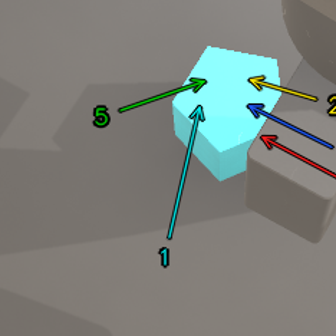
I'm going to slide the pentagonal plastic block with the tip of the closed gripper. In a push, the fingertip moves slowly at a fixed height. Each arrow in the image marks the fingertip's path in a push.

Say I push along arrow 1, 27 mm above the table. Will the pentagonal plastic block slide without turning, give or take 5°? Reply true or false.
false
